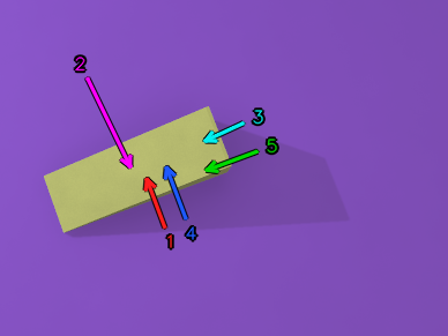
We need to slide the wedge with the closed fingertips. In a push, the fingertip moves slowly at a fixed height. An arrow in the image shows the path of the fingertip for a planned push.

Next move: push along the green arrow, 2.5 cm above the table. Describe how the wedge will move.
It slides, and turns clockwise by about 10° (seen from above).
